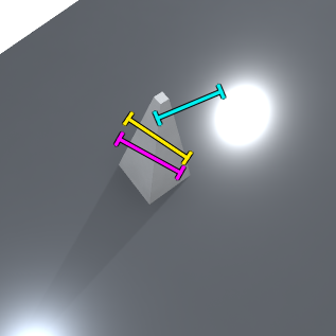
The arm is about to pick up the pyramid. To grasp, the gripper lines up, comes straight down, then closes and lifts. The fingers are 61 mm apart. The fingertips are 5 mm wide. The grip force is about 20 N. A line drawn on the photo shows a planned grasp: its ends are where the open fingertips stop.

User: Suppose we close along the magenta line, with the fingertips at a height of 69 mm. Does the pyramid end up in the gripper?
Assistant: No
